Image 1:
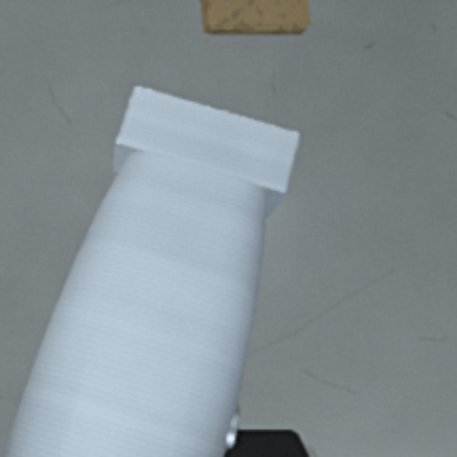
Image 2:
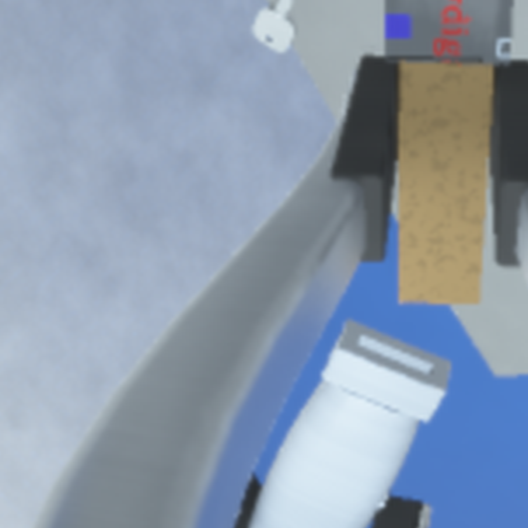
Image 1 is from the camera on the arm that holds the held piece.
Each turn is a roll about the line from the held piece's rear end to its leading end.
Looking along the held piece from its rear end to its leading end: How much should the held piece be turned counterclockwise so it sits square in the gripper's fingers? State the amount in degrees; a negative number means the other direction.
1
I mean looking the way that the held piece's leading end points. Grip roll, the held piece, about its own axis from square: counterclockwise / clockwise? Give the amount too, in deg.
clockwise, 1 degree
